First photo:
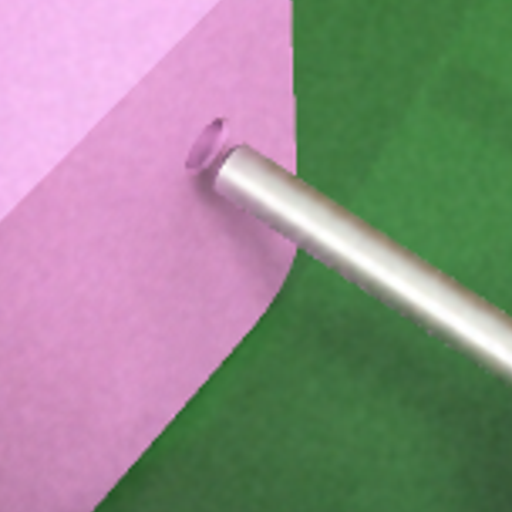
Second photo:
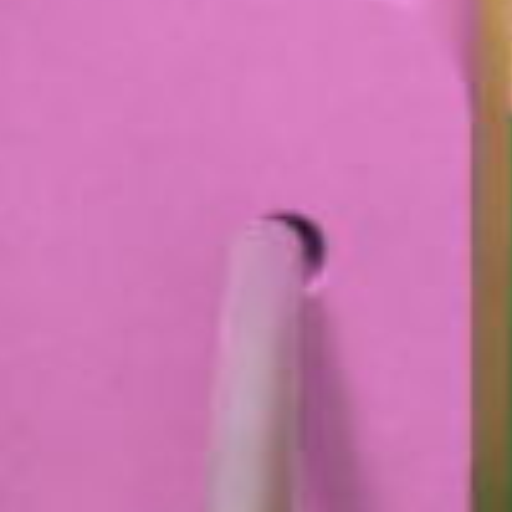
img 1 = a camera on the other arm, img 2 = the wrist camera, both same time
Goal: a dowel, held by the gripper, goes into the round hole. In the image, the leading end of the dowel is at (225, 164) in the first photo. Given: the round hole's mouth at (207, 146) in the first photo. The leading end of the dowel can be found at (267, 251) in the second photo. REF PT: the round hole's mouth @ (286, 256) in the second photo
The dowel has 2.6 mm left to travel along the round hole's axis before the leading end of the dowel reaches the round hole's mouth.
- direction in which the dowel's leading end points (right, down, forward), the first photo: [-0.80, -0.52, 0.31]
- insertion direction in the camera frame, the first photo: [-0.77, -0.50, 0.39]
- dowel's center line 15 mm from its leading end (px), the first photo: (389, 271)
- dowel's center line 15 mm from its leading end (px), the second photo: (258, 362)
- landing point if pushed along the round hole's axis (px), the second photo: (271, 237)
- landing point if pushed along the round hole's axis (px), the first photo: (199, 146)
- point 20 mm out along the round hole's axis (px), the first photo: (418, 287)
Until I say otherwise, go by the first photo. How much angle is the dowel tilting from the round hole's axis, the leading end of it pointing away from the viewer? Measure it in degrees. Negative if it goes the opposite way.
-5
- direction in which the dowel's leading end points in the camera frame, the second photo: [0.05, -0.17, 0.98]
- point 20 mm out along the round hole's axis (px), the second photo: (258, 378)
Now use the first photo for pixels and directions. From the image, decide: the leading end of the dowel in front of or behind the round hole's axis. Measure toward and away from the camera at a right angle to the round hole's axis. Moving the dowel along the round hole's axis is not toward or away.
in front
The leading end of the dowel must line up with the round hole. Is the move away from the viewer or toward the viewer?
away
